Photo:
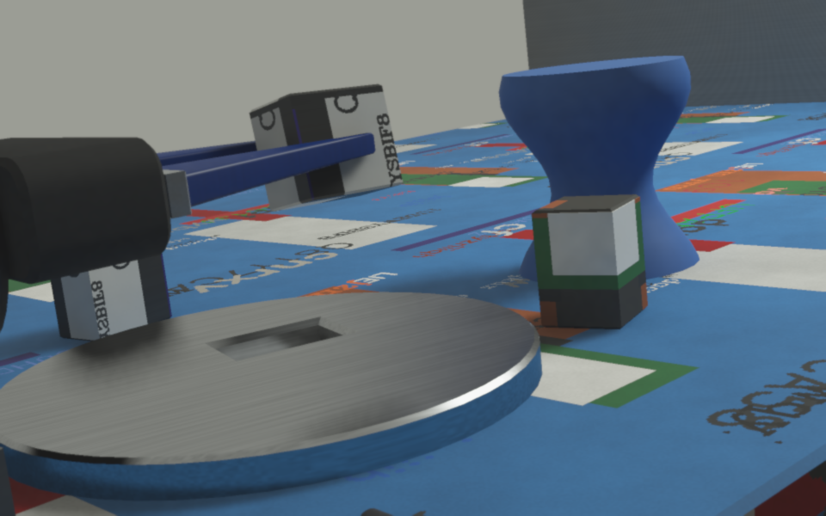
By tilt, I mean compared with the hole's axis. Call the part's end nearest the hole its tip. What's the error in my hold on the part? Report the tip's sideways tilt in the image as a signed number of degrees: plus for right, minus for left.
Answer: 5°
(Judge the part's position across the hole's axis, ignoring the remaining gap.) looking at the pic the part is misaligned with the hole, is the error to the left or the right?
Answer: to the right
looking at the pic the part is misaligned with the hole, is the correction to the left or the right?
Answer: to the left
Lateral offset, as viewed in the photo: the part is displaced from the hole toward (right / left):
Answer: Right
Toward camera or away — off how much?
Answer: 6 mm away from the camera.
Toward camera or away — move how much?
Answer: 6 mm toward the camera.
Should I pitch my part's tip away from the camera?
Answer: Yes.
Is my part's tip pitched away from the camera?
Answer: No.
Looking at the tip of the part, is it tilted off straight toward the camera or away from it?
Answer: Toward
